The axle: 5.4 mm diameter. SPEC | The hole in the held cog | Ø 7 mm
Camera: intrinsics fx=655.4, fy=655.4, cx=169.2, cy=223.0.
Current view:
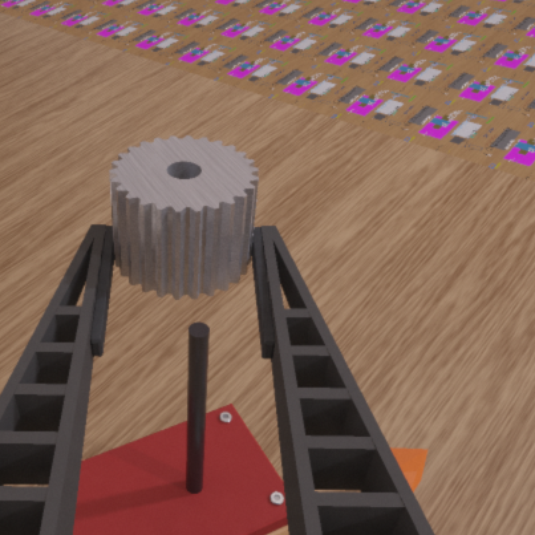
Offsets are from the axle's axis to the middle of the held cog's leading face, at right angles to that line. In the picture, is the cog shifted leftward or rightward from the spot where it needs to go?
It's shifted leftward.

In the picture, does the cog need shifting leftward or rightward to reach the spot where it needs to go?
It needs shifting rightward.

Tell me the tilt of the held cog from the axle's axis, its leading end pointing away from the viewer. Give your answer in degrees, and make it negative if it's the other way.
-1

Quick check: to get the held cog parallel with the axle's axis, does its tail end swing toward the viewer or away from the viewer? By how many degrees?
Toward, 1°

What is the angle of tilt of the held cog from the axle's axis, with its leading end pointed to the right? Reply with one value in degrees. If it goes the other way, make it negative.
-1

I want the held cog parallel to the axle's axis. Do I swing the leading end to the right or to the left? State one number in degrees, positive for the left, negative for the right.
-1

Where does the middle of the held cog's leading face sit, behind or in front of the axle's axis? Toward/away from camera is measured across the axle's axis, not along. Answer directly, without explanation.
In front

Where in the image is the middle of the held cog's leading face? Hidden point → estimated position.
(182, 254)

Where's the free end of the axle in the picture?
(199, 329)

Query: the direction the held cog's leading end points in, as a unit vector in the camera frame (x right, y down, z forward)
[-0.01, 0.82, 0.57]

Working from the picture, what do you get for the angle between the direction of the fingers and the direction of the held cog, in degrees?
96°

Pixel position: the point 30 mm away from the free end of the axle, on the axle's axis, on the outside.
(201, 234)

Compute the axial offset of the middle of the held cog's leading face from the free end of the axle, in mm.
29.5 mm

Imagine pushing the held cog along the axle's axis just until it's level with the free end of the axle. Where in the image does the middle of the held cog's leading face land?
(181, 348)

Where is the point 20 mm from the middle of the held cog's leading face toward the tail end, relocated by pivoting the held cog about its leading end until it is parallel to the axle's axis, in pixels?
(182, 175)
